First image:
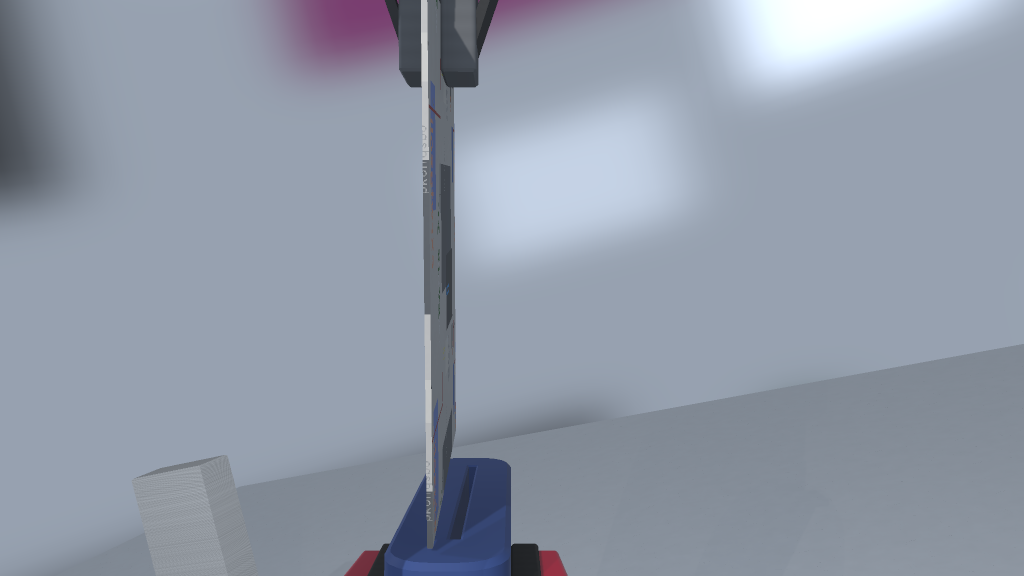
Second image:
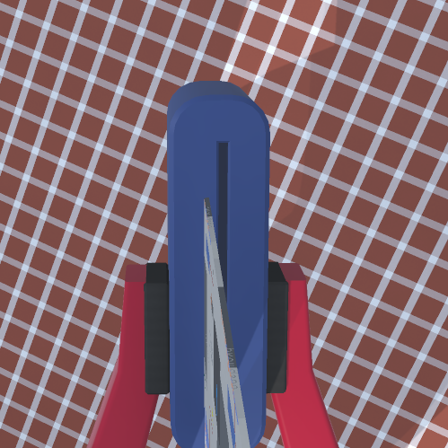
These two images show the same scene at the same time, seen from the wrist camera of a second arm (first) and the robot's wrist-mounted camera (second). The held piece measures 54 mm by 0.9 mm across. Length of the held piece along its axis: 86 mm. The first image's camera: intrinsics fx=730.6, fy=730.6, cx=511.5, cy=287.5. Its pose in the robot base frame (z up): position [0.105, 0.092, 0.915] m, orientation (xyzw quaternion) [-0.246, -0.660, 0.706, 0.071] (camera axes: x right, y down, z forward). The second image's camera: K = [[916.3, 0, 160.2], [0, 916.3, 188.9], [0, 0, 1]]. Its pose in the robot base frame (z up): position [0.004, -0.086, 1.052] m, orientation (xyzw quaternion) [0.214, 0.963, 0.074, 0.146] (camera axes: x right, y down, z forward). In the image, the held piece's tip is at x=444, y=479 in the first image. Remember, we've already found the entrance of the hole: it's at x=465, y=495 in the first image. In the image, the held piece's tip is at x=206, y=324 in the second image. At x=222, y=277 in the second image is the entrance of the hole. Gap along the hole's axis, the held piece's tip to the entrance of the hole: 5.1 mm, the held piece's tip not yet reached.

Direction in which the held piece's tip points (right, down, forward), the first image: [-0.01, 0.99, 0.14]
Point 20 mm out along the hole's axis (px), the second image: x=230, y=310
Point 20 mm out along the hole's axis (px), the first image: x=465, y=395

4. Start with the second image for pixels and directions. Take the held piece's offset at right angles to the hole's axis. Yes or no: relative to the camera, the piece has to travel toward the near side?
Yes

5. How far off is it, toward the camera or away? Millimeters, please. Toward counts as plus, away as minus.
-7.2 mm
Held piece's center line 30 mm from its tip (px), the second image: x=216, y=412

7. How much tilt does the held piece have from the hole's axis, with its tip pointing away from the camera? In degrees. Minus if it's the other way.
-9

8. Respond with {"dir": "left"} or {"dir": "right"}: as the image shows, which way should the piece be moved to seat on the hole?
{"dir": "right"}

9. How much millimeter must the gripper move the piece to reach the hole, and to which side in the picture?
5.0 mm to the right

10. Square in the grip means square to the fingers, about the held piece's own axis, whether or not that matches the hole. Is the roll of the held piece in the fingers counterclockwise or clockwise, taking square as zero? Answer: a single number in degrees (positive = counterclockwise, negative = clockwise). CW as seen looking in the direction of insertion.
0
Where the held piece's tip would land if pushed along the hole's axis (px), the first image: x=444, y=505
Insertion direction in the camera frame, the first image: [0.00, 1.00, -0.02]
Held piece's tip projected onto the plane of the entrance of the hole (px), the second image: x=205, y=315
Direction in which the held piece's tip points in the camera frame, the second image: [-0.01, -0.36, 0.93]

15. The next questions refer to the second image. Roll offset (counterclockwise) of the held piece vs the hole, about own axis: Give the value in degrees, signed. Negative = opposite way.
1

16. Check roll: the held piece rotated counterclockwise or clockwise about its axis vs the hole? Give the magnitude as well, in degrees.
Counterclockwise, 1 deg
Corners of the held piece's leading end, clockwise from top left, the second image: x=204, y=204, x=208, y=204, x=208, y=433, x=204, y=433

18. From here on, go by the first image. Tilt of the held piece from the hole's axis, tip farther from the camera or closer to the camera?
Farther

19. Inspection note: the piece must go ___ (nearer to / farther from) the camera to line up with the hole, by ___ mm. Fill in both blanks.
Farther from, 7.7 mm
